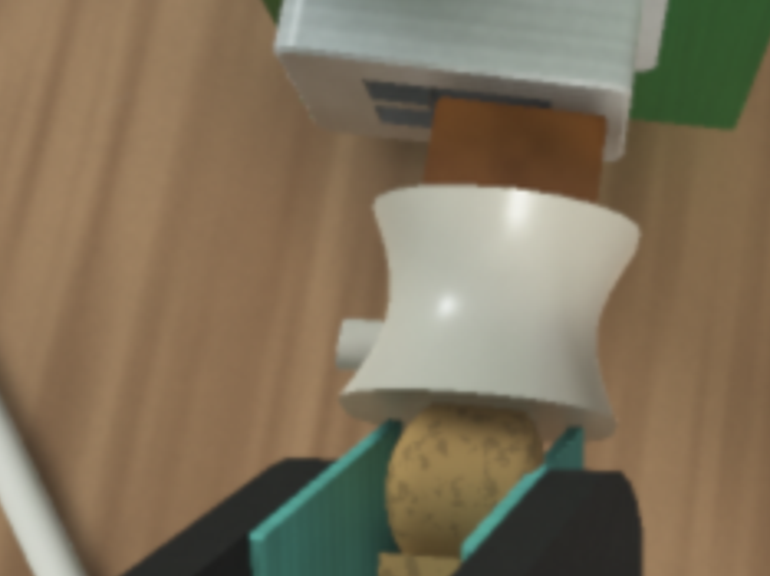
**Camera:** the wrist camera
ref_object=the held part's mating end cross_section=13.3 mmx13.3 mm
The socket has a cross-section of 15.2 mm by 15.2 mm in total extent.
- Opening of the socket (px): (462, 112)
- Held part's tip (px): (523, 129)
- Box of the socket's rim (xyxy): [365, 79, 552, 141]
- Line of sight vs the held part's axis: 73°
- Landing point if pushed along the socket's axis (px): (527, 100)
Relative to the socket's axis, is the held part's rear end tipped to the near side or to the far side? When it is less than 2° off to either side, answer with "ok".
Near side
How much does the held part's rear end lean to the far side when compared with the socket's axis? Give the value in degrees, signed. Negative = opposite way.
-4
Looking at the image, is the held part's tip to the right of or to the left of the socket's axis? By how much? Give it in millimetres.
5.2 mm right
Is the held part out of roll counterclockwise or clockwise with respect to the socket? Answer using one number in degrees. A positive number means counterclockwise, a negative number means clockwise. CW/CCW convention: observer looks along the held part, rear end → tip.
-1
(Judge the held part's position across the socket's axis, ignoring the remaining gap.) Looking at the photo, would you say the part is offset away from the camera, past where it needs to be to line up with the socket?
No
